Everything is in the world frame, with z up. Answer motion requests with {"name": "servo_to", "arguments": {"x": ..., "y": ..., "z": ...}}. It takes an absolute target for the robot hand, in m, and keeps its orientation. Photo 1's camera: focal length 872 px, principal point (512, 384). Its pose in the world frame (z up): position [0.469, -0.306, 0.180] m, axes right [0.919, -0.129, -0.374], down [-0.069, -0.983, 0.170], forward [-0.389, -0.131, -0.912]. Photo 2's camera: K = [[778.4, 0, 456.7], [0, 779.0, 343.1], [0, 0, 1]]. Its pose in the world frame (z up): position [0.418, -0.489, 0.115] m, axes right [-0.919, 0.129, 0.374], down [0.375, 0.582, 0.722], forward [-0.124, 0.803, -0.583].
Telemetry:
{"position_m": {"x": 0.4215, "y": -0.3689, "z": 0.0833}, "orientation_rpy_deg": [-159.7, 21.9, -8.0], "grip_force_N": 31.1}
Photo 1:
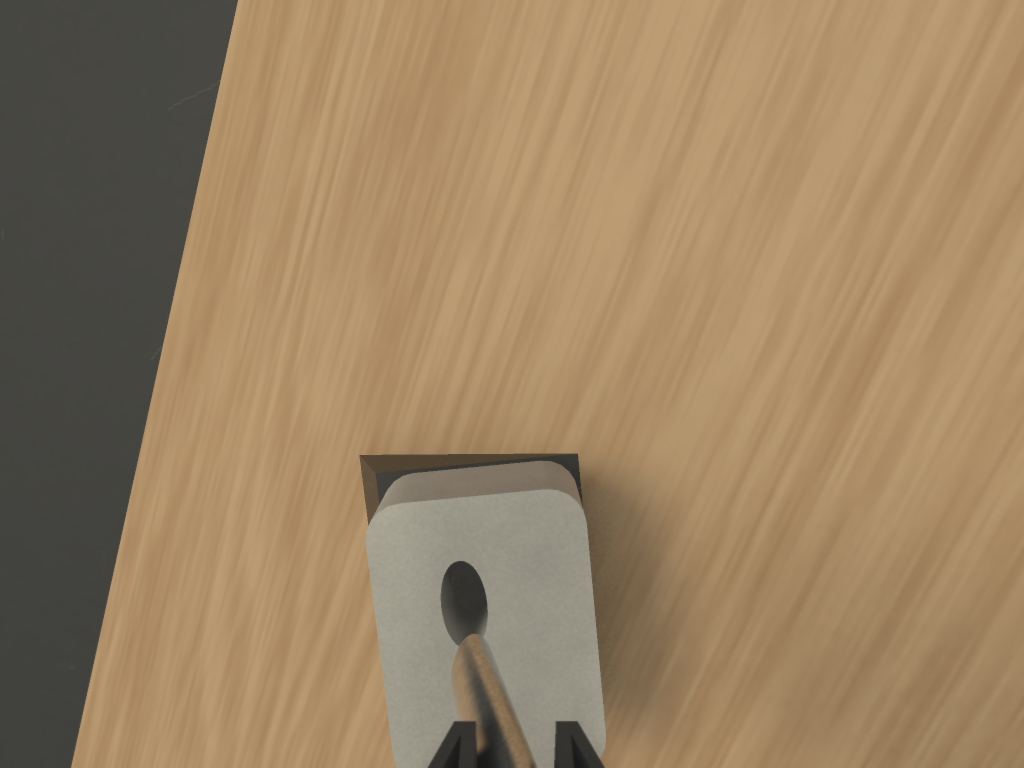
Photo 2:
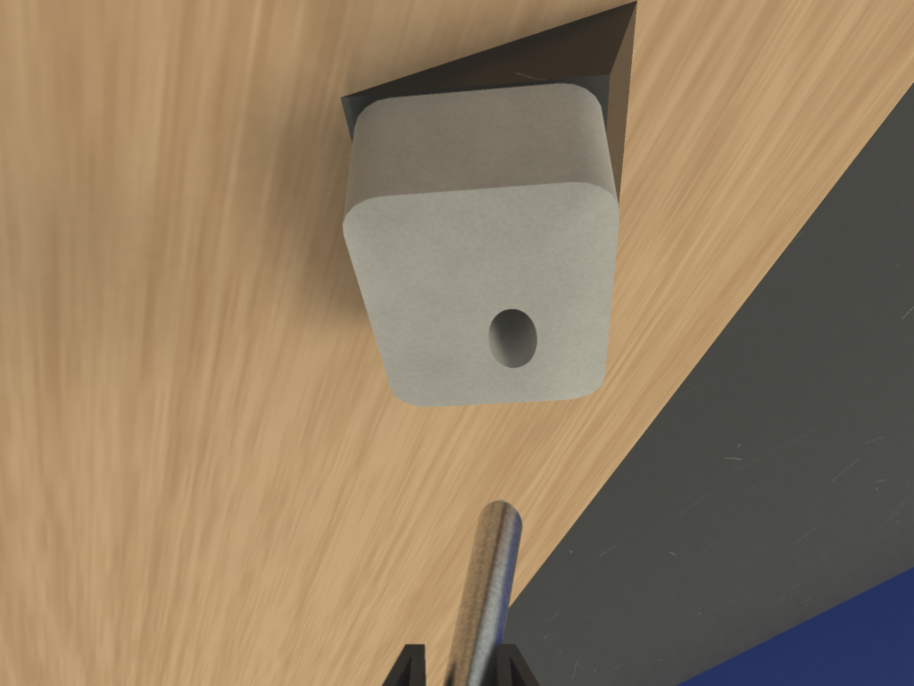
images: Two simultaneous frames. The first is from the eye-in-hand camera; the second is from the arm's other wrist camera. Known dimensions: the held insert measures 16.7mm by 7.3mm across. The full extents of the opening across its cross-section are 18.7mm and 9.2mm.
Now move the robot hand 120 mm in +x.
{"name": "servo_to", "arguments": {"x": 0.5415, "y": -0.3689, "z": 0.0833}}
